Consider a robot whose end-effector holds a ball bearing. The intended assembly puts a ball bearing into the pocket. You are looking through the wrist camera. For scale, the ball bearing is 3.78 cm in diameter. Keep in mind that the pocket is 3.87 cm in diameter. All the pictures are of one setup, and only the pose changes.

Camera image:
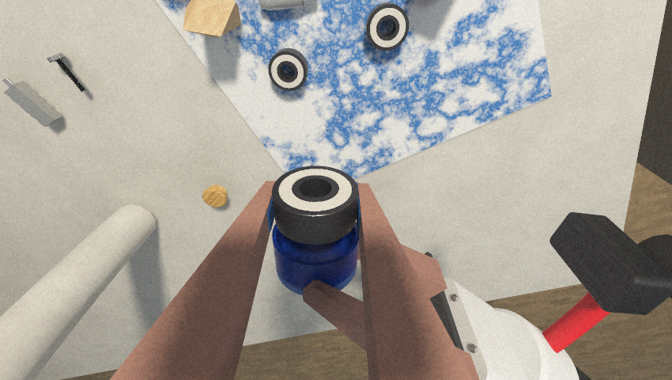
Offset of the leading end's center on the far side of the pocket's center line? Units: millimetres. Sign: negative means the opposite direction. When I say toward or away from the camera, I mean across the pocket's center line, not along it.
0.0
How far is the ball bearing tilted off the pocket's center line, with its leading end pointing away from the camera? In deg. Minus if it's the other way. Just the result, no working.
0
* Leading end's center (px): (315, 215)
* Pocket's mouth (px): (316, 231)
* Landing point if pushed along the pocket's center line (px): (316, 231)

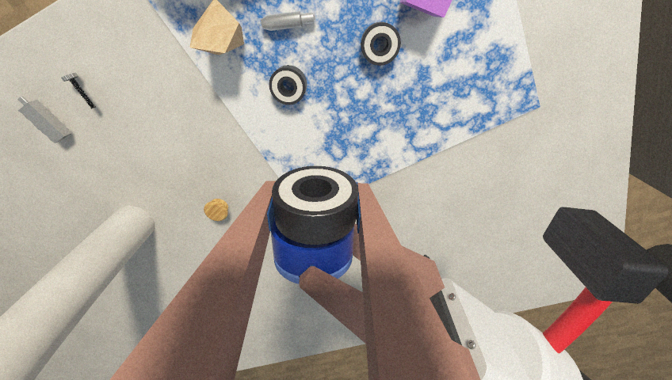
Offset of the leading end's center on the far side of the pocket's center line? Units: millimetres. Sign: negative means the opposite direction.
-7.9
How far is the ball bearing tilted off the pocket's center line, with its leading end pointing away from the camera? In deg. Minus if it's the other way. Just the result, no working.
5
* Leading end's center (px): (315, 215)
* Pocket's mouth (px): (312, 222)
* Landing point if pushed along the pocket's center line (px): (316, 231)

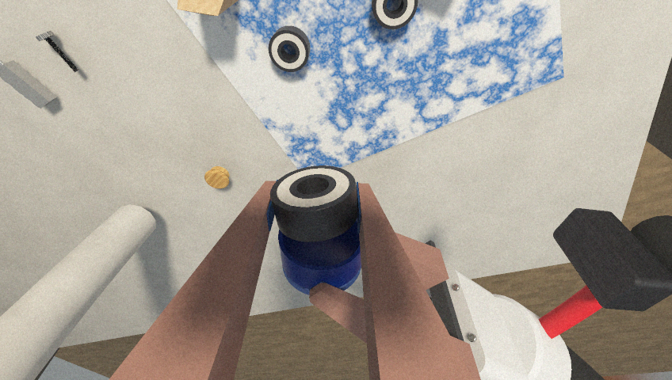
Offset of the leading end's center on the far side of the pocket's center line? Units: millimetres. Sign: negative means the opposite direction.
1.2
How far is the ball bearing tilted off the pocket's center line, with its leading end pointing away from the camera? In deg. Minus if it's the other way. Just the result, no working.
-10
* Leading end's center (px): (317, 214)
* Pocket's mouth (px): (321, 232)
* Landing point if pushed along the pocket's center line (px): (318, 230)

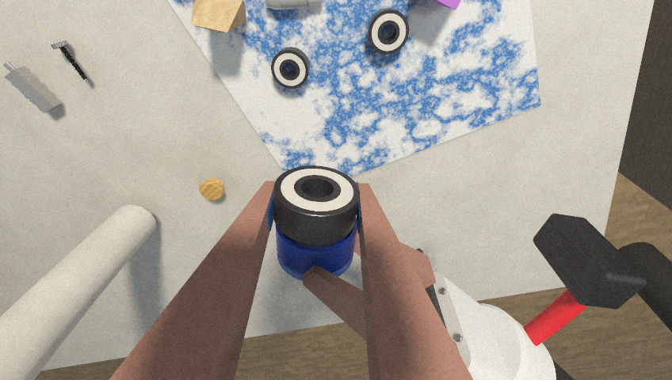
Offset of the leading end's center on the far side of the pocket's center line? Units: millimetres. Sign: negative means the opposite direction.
-9.8
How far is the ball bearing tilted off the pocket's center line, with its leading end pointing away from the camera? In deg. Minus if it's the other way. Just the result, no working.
0
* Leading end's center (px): (314, 215)
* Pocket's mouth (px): (316, 221)
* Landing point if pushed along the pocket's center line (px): (313, 234)

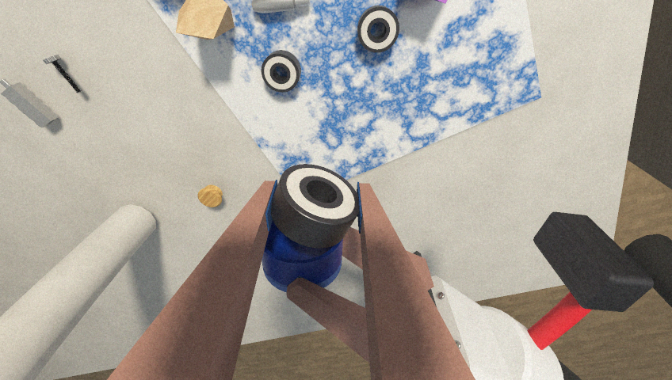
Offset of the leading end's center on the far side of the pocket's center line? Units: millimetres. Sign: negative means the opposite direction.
-3.4
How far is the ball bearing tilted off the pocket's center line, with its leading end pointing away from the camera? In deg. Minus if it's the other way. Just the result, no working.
6
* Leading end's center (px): (310, 215)
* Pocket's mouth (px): (301, 230)
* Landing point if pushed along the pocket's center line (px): (310, 234)

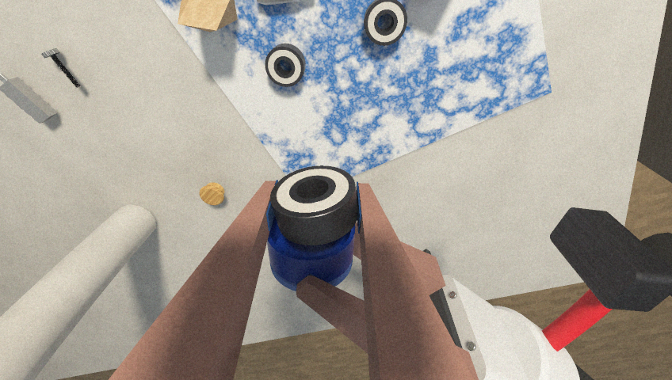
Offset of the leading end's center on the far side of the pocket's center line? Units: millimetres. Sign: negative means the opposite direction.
0.9
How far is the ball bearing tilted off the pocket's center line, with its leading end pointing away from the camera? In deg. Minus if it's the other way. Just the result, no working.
0
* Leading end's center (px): (318, 215)
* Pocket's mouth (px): (310, 225)
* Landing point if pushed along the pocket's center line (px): (318, 224)

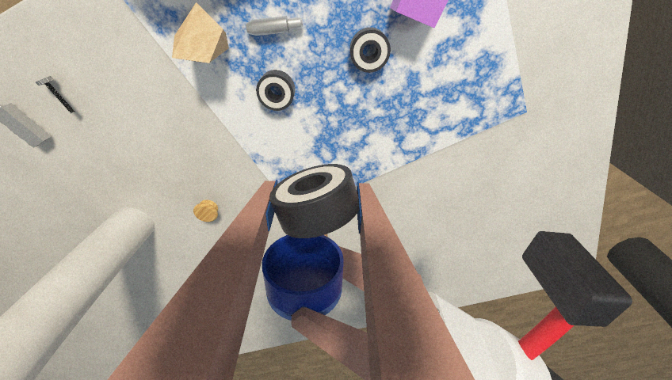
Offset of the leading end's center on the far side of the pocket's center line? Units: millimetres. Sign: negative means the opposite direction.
-0.9
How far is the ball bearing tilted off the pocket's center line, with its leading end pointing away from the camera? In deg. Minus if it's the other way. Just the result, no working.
-10
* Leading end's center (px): (320, 212)
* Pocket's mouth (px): (303, 259)
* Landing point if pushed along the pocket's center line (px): (320, 260)

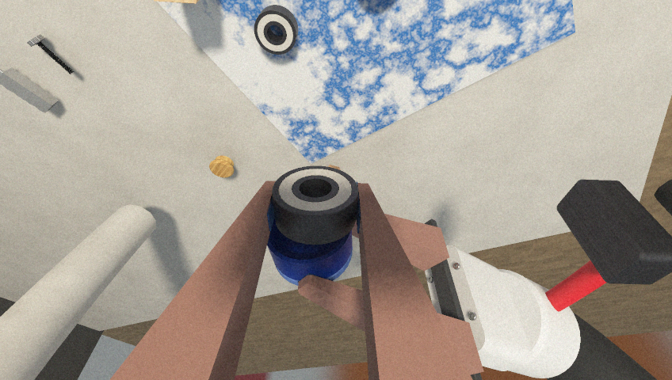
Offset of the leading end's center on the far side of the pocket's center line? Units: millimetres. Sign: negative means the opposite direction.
-1.1
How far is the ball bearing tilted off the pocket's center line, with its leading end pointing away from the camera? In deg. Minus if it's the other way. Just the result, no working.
-9
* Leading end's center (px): (315, 215)
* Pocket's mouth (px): (307, 224)
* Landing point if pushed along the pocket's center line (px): (317, 224)
